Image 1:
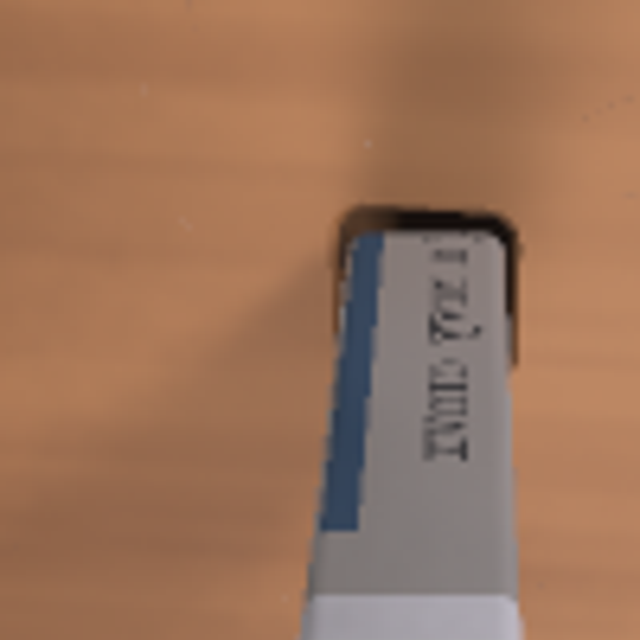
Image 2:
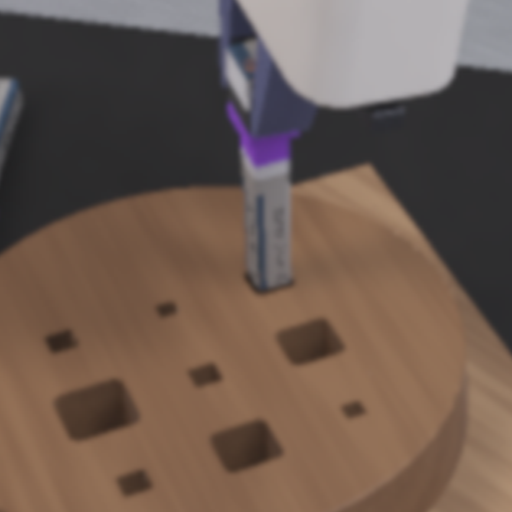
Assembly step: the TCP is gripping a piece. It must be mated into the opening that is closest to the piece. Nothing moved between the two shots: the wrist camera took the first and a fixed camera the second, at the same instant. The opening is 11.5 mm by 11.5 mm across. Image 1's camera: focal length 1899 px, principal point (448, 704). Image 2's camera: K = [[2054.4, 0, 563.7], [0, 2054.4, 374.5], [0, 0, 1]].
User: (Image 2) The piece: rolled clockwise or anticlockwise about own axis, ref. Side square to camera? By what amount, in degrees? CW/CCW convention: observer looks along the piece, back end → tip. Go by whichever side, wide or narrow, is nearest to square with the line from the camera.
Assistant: Unclear from this view: probably between 0.0° and 34.0° anticlockwise. A closer look or another angle would help.

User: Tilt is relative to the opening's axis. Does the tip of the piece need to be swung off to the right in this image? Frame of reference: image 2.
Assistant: Yes.

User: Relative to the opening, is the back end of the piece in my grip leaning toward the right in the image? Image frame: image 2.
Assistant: Yes

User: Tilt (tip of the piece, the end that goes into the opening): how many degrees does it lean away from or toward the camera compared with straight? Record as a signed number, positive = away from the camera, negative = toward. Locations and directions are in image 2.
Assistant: 7.1°
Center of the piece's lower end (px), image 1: (426, 307)
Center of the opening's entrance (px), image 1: (425, 296)
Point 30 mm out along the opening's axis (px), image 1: (343, 528)
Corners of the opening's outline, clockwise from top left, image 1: (336, 209), (512, 218), (509, 380), (343, 370)
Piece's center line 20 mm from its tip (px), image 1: (420, 453)
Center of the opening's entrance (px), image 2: (268, 278)
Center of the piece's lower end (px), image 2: (269, 273)
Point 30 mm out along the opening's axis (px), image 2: (260, 194)
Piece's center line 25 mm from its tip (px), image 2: (267, 211)
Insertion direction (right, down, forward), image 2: [-0.02, 0.74, 0.68]
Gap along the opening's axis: 1.9 mm
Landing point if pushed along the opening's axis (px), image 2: (269, 279)
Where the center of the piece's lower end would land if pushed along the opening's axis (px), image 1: (430, 295)

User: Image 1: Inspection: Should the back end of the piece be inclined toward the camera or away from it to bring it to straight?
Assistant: The back end should be inclined 2.9° away from the camera.

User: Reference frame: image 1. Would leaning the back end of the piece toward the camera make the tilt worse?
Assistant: Yes
